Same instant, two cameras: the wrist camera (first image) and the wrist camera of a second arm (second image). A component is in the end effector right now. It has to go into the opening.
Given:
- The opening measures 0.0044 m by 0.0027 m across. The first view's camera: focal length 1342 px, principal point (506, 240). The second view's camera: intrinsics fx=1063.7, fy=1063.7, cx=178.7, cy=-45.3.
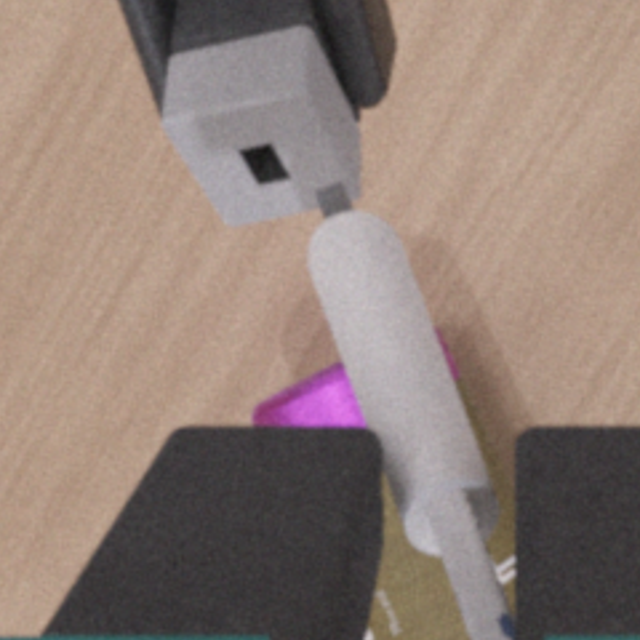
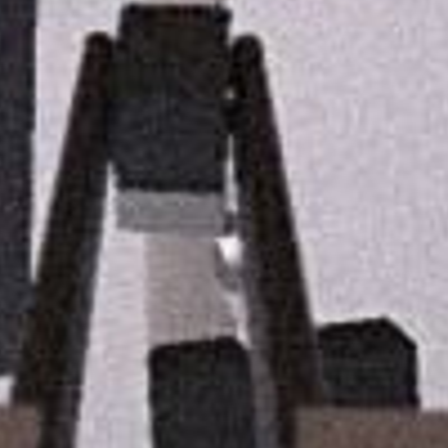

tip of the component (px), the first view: (335, 201)
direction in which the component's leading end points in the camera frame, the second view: [-0.28, -0.77, -0.57]
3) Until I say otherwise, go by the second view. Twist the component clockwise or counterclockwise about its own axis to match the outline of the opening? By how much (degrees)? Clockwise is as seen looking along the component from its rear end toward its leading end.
counterclockwise, 3 degrees
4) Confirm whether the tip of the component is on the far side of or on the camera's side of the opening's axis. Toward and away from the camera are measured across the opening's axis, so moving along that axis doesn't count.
camera's side
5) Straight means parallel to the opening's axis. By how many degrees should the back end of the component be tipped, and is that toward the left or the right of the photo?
16°, toward the left.
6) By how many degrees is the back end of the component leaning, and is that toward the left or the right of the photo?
16°, toward the right.
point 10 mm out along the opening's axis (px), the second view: (174, 239)
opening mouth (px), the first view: (264, 164)
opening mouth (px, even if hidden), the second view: (174, 186)
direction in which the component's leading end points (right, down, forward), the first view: [-0.33, -0.69, 0.65]
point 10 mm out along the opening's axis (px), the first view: (258, 261)
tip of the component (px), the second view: (225, 223)
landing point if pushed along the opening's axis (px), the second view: (226, 191)
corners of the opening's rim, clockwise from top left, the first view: (238, 150), (270, 143), (290, 178), (259, 185)
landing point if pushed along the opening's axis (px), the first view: (336, 146)
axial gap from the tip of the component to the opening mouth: 5.9 mm
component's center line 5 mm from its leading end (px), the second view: (236, 249)
